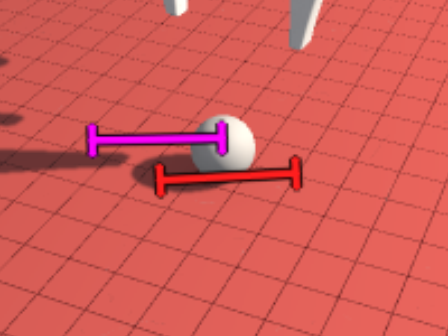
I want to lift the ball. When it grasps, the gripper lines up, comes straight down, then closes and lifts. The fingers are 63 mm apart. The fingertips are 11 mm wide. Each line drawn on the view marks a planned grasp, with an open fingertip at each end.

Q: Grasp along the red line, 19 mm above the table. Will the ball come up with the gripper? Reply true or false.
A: false
